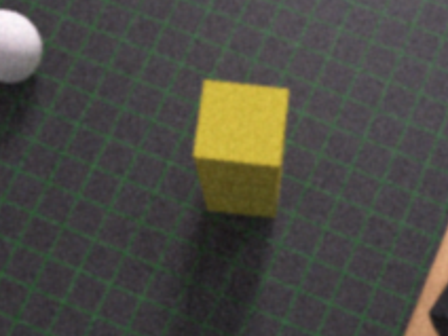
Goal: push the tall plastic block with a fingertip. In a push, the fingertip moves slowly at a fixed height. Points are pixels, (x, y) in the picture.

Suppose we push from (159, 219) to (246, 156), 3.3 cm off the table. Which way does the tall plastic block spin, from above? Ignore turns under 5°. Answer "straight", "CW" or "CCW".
straight
